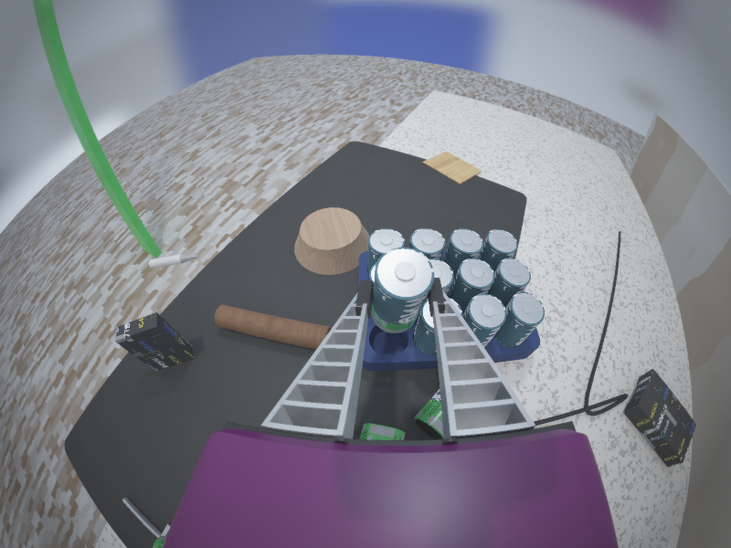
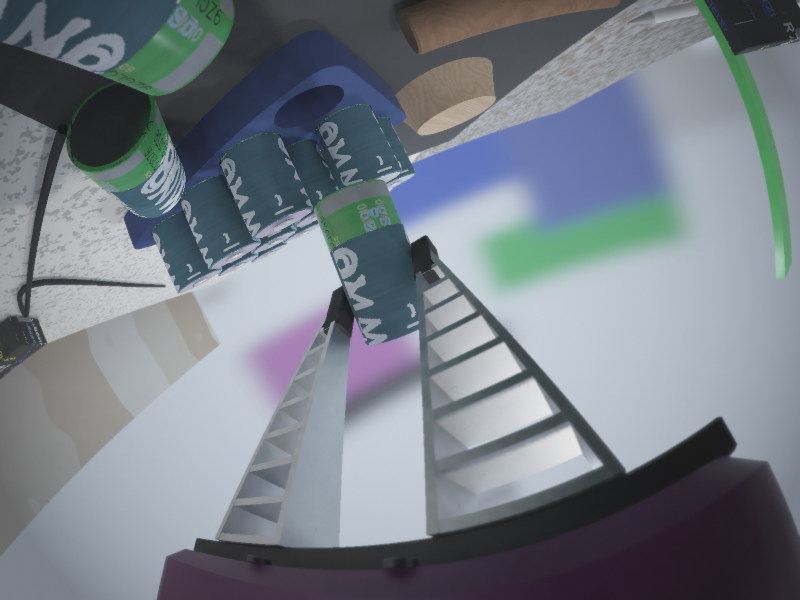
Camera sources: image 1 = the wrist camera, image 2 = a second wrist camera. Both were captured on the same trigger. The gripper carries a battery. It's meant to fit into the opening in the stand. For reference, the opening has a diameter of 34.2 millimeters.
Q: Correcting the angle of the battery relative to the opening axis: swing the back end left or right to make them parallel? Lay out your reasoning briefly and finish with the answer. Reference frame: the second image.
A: Tip at [349, 196]
50 mm back along its center line: [392, 305]
If it were straight, that would be at [399, 299]
The difference has a component of 8.7 px left
At about 2.32 px/mm, that's 8.7 / 2.32 = 3.8 mm
Its back end leans asin(3.8 / 50) = 4° that way, so its tip points right
So: Right
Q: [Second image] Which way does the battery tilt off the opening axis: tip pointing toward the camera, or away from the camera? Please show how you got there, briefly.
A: If it were straight, the battery would be seen about 82° from end-on
It's seen about 74° from end-on
Its back end leans 82 - 74 = 8° toward the camera, so its tip points away from the camera
So: Away
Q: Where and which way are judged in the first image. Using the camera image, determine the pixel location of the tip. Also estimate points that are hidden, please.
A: [394, 312]
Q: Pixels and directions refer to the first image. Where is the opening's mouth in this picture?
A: [388, 338]
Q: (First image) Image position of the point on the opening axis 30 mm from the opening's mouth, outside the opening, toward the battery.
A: [391, 322]
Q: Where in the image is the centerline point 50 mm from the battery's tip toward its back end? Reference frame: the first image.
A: [402, 281]
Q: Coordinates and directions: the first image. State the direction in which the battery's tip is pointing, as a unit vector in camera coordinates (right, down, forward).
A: [0.00, 0.50, 0.87]
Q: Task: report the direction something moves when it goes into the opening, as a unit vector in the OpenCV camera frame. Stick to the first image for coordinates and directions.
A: [0.02, 0.64, 0.77]
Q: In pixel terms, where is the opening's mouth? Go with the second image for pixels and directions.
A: [309, 107]
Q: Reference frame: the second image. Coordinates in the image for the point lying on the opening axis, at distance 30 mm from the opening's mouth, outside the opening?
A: [336, 162]
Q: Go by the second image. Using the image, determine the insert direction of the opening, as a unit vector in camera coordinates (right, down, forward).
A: [-0.43, -0.88, -0.19]
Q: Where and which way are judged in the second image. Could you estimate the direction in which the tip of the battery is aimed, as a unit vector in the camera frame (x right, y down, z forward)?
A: [-0.37, -0.93, -0.04]
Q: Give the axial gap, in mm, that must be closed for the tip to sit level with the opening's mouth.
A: 46.5 mm
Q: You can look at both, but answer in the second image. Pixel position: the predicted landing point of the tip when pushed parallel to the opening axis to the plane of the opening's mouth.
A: [307, 108]
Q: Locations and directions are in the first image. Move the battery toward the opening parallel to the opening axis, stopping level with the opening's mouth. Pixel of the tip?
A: [390, 338]
